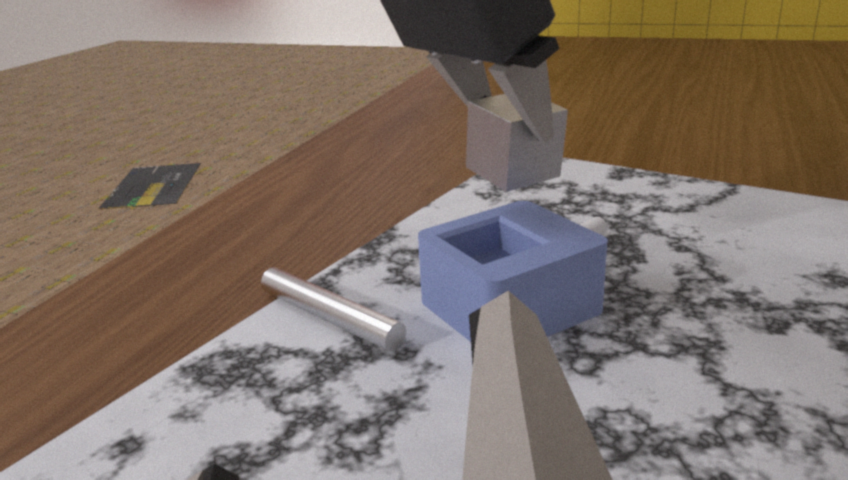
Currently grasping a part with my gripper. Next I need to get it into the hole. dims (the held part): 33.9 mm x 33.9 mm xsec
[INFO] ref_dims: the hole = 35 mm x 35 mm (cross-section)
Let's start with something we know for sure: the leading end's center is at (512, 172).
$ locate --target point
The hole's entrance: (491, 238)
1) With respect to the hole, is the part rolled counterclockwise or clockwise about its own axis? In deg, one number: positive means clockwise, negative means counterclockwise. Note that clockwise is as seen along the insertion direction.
0
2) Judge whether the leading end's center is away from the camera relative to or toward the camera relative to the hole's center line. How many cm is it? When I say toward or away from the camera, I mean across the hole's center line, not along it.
Away, 3.5 cm
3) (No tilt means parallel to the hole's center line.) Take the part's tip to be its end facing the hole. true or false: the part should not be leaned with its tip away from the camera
true
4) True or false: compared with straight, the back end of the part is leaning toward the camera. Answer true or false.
true
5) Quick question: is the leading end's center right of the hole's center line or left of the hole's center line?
Right
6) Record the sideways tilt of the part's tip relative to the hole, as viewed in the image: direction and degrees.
Left, 3°
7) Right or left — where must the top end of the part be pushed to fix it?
It must be pushed to the left.
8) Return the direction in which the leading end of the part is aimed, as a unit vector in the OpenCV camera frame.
[-0.01, 0.87, 0.50]
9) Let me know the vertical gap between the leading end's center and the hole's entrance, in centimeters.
2.0 cm
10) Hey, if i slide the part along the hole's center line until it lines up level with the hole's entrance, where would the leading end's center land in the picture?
(512, 209)
